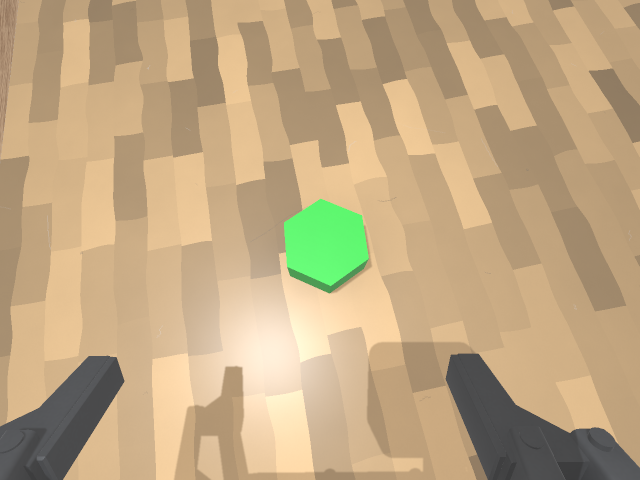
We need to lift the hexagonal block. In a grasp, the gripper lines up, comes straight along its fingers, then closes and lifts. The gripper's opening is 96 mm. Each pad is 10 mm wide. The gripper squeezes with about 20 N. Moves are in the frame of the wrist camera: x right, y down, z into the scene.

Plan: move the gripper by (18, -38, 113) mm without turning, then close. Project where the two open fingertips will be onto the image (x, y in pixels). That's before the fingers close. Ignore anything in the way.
(254, 240) and (409, 239)

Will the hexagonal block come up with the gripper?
Yes

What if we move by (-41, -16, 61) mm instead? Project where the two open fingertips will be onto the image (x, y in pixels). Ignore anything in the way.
(107, 285) and (311, 284)

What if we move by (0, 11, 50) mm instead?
(187, 351) and (405, 349)

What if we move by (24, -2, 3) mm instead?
(206, 357) and (523, 355)
